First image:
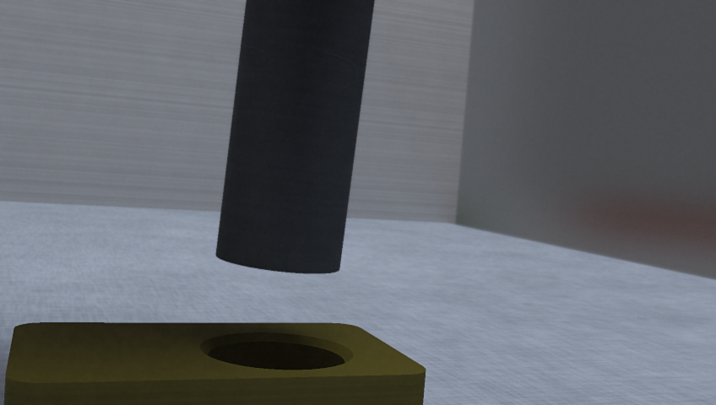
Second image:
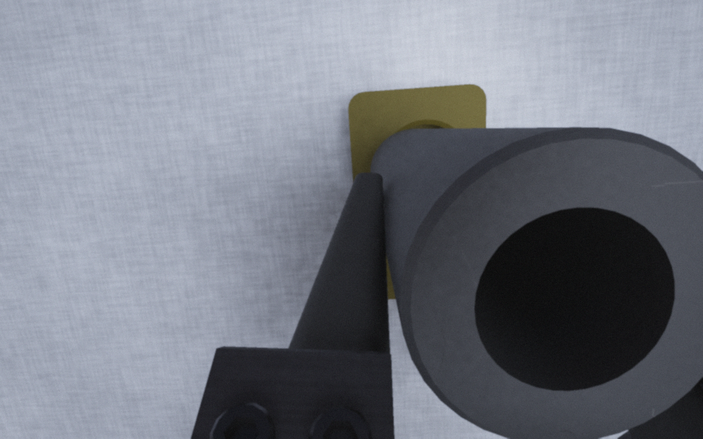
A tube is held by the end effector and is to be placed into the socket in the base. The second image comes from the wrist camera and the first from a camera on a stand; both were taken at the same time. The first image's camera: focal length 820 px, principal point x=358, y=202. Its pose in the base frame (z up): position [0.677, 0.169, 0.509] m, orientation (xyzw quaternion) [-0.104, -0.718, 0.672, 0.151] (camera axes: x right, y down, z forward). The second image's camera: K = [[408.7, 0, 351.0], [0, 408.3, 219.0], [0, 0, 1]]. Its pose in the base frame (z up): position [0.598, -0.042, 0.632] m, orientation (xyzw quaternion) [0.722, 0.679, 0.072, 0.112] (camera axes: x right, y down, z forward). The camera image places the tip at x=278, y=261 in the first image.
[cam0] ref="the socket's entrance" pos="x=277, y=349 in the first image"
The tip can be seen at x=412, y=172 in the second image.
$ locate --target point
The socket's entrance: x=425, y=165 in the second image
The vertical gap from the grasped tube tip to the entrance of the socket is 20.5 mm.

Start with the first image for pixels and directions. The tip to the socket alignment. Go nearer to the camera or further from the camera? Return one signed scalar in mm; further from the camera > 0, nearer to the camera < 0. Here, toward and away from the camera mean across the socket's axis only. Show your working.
Tip at x=278, y=261, socket at x=277, y=349
Gap along the axis ≈ 20.5 mm
Pushed straight in, it lands at x=272, y=342
Its miss has a component of 6.9 px further from the camera
Scale that way ≈ 0.94 px/mm
Offset = 6.9 / 0.94 = 7.3 mm
So: -7.3
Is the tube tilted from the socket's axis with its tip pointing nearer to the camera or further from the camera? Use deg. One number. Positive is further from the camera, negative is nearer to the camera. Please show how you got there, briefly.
Tip at x=278, y=261
50 mm back along its center line: x=303, y=62
If it were straight, that would be at x=292, y=61
The difference has a component of 0.4 px nearer to the camera
At about 0.46 px/mm, that's 0.4 / 0.46 = 0.9 mm
Its rear end leans asin(0.9 / 50) = 1° that way, so its tip points further from the camera
So: 1
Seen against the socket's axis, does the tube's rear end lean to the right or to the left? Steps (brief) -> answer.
Tip at x=278, y=261
50 mm back along its center line: x=303, y=62
If it were straight, that would be at x=292, y=61
The difference has a component of 10.3 px to the right
At about 4.06 px/mm, that's 10.3 / 4.06 = 2.5 mm
Its rear end leans asin(2.5 / 50) = 3° that way, so its tip points to the left
So: Right
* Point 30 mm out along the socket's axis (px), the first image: x=286, y=227
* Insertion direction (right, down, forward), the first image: [-0.08, 1.00, 0.05]
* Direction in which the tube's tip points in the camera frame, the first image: [-0.13, 0.99, 0.06]
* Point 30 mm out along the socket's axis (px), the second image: x=437, y=176
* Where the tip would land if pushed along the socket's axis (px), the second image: x=407, y=164
